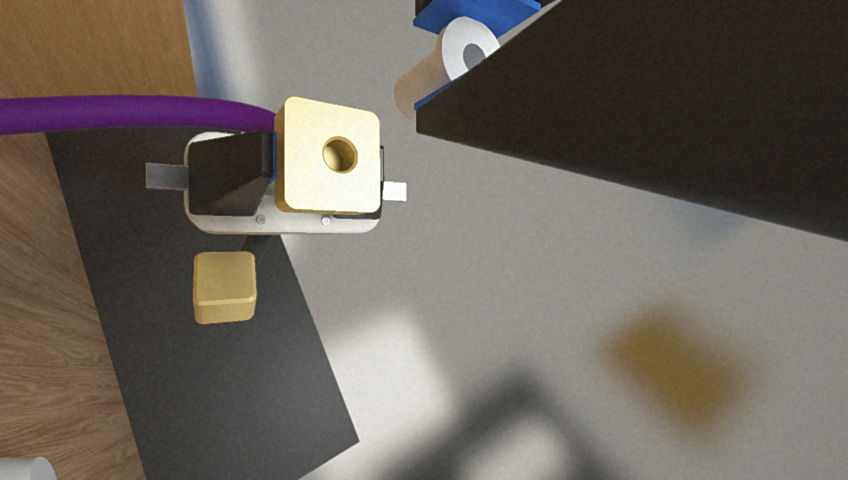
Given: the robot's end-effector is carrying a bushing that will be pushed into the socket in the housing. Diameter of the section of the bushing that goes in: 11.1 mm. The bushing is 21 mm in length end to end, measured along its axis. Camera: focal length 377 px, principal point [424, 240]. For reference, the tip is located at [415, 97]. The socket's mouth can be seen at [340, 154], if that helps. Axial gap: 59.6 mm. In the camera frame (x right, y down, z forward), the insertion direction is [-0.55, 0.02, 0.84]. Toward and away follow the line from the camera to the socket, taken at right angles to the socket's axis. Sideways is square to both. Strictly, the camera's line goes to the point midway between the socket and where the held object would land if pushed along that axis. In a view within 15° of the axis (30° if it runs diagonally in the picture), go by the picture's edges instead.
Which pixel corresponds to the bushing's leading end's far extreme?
[431, 88]

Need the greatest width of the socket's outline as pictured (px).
34

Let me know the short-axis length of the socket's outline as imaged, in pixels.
29

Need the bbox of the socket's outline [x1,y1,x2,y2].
[325, 138, 355, 171]

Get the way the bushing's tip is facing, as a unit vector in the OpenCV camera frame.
[-0.55, 0.02, 0.84]

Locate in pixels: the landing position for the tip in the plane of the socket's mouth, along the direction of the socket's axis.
[327, 152]

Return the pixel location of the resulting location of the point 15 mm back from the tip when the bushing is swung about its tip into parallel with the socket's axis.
[455, 71]

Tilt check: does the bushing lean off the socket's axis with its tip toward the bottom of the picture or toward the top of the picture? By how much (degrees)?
0°

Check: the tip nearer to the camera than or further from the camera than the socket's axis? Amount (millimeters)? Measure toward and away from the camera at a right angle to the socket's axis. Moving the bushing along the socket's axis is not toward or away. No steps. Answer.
4.0 mm nearer

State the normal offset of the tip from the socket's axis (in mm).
5.0
